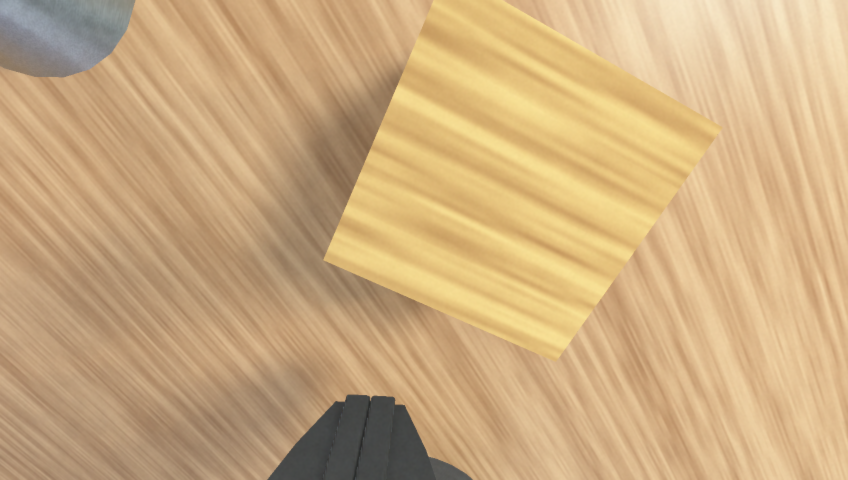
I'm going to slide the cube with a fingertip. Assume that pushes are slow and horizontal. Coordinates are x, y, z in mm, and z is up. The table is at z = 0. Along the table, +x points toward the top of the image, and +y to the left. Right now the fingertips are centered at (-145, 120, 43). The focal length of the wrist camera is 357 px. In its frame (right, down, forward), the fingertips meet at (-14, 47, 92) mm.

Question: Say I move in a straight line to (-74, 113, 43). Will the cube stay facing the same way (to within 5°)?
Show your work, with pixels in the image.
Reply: The push goes from (370, 423) to (393, 141).
In the image, it goes mostly up.
The center of mass is at (487, 177). Projected to the push's height, it's at (500, 189).
The push's line passes left of the center of mass.
Pushing up, left of the center of mass, turns it clockwise.
Answer: No

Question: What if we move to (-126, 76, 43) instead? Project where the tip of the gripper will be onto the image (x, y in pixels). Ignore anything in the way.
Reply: (552, 362)

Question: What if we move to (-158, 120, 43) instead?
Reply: (372, 463)

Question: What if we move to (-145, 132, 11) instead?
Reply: (352, 349)

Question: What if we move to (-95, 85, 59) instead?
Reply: (547, 266)

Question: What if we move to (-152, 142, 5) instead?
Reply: (329, 355)

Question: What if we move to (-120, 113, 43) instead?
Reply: (395, 342)
